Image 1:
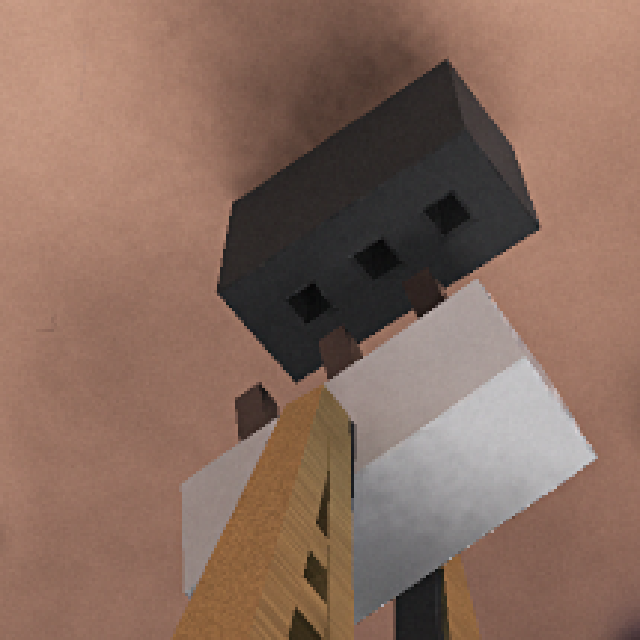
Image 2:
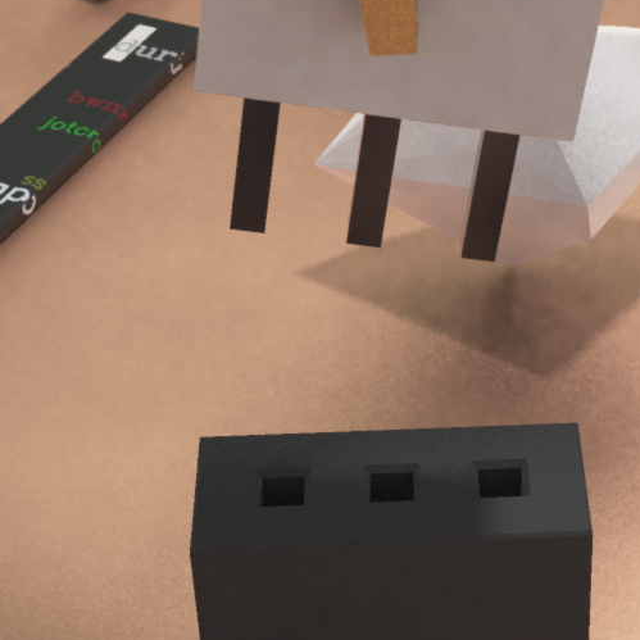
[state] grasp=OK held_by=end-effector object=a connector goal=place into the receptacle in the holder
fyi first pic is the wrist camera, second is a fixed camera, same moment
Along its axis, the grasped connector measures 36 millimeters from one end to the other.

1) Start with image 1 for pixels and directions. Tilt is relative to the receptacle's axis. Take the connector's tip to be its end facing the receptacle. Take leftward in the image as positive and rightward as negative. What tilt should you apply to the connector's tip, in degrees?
-8°
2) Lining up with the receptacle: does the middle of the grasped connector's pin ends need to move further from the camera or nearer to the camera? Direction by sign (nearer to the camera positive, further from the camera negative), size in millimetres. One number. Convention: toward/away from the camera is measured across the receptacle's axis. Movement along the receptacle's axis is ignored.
-4.5
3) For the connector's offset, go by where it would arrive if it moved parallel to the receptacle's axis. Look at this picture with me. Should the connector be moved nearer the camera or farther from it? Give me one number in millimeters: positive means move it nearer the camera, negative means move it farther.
-4.5 mm
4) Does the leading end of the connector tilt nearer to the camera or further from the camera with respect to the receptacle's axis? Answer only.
Further
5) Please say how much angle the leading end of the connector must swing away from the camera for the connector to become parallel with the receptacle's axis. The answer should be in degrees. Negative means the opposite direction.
-5
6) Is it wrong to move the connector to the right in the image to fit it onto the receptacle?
No
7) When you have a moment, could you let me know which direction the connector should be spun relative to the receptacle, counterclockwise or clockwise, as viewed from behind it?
Counterclockwise
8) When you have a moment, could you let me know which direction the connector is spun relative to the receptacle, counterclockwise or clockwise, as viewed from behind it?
Clockwise
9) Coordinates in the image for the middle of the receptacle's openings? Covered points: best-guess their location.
(377, 261)
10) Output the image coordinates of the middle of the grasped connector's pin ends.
(339, 343)
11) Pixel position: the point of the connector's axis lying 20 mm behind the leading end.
(365, 431)
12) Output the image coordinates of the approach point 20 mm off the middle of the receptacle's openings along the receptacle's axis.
(382, 337)
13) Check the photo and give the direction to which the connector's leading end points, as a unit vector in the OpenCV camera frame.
[-0.15, -0.24, 0.96]
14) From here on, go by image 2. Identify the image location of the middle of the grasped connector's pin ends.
(364, 235)
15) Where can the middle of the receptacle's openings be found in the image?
(391, 482)
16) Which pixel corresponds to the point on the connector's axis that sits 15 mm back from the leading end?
(382, 114)
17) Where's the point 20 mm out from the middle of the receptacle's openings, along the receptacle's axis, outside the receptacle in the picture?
(386, 338)
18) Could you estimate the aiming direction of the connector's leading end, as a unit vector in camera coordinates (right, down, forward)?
[-0.19, 0.79, 0.58]
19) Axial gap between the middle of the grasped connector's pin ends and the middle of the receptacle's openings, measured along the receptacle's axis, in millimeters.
28.5 mm
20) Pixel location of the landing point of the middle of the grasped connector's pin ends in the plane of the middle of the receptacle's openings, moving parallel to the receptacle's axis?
(373, 443)
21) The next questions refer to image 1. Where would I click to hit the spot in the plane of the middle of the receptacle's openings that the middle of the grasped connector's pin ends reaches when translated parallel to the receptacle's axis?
(338, 234)
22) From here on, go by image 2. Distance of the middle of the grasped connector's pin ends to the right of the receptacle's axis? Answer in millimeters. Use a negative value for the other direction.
-1.8
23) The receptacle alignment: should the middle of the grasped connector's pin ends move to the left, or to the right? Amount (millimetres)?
Right, 1.8 mm
